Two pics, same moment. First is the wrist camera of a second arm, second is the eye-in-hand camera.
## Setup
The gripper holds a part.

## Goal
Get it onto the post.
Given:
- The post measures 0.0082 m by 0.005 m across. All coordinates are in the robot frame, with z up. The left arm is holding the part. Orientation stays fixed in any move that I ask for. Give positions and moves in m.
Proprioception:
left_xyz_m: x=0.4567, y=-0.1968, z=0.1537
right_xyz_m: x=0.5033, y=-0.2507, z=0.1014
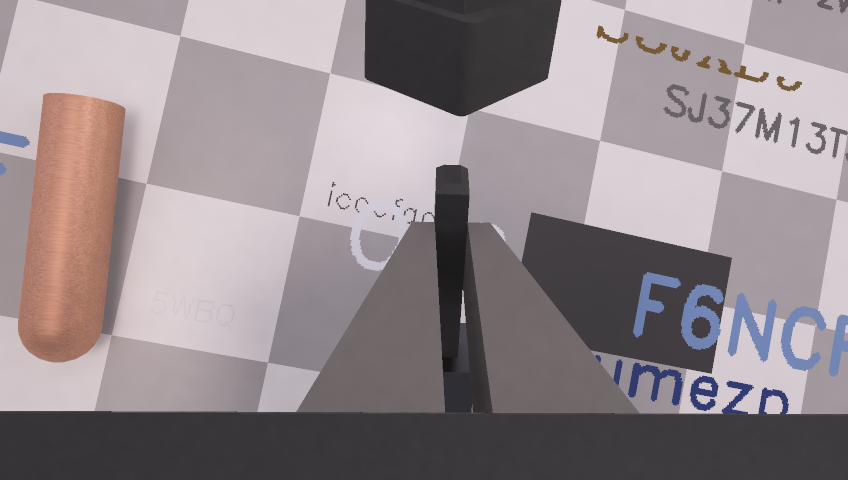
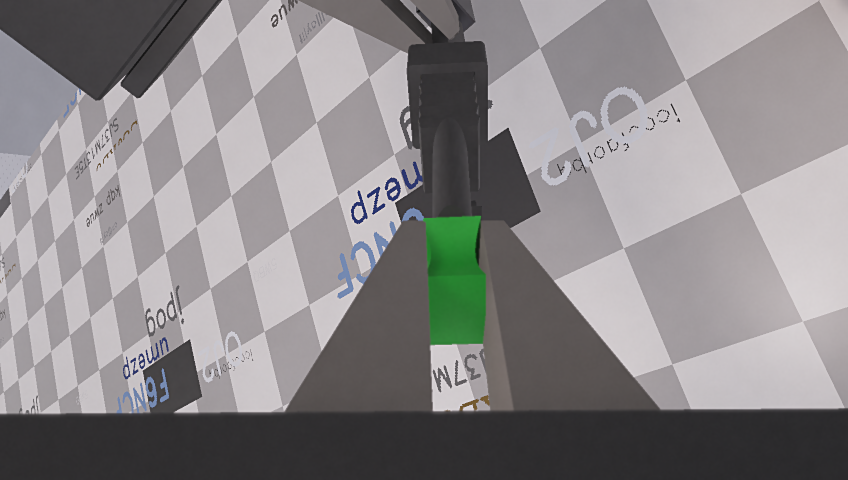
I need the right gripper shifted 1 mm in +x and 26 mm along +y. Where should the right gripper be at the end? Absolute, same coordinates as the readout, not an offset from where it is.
x=0.5043, y=-0.2247, z=0.1014
